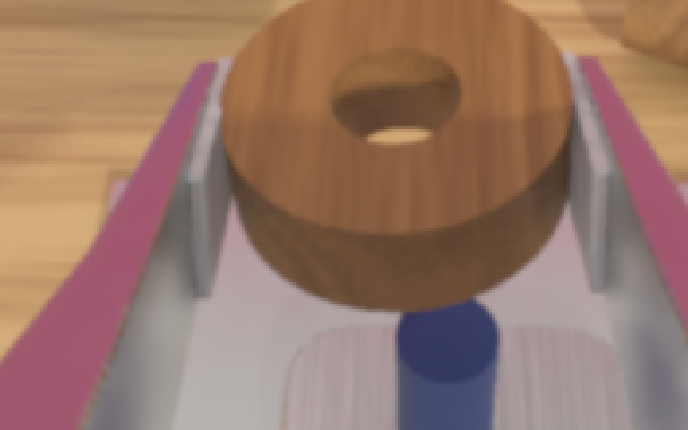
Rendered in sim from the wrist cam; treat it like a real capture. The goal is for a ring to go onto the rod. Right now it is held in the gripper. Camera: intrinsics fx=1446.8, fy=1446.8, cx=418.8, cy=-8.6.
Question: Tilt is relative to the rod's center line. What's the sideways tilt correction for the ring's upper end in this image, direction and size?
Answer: Right, 3°
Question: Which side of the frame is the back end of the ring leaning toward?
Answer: Left
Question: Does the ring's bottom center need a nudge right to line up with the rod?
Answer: Yes
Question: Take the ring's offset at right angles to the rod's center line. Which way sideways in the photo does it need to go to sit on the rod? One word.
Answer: right
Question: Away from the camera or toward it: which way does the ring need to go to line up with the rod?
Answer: toward
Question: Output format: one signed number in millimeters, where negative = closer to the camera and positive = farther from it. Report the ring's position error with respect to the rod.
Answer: 3.8
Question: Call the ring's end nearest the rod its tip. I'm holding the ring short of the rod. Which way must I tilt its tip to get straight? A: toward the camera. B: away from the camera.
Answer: B
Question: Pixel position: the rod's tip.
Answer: [447, 336]
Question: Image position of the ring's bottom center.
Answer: [401, 174]
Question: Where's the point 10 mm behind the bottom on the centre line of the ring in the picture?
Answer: [398, 124]
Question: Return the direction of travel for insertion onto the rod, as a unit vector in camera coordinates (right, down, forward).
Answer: [0.00, 0.70, 0.72]
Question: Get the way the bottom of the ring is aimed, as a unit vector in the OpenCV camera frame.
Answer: [0.04, 0.75, 0.66]
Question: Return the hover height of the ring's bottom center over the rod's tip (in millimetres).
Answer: 35.3
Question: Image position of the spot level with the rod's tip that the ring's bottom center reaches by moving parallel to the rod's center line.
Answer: [403, 314]
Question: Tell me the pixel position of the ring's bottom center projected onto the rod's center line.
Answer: [451, 197]
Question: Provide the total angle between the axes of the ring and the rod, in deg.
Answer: 5
